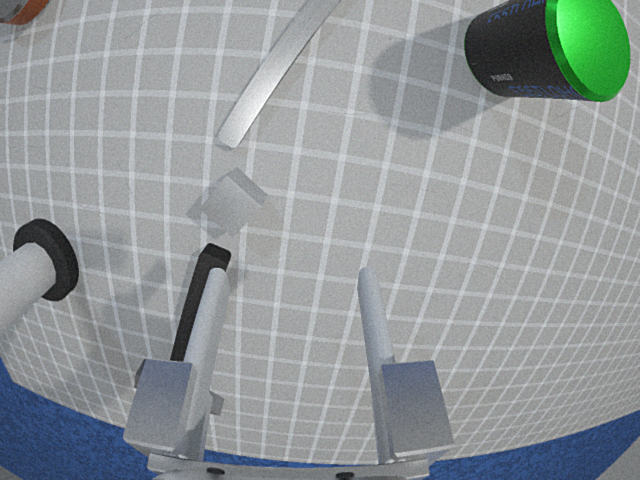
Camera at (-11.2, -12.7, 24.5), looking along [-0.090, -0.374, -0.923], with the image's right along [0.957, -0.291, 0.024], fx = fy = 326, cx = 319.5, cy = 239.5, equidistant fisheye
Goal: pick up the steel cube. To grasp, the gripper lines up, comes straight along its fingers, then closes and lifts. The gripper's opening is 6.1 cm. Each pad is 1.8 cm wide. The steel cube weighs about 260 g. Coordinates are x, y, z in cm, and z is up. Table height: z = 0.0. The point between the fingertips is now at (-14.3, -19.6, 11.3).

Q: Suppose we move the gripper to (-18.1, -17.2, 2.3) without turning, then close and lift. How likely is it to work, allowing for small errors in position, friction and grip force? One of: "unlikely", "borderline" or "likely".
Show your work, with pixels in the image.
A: Open fingertips: (197, 204) and (279, 202)
Their height above the table: 2.3 cm
Way in: clear.
The fingers overlap it by 1.2 cm from their tips.
Width at the pads: 4.5 cm
Once gripped, the pads press on it head-on.
Weight: about 260 g
Center of mass: (234, 201)
The pads can hold that.
Answer: likely

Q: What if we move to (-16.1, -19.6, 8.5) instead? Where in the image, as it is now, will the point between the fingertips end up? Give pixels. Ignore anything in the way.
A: (264, 264)

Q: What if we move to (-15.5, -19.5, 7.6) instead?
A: (275, 253)

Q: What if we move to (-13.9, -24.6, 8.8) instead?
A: (328, 327)
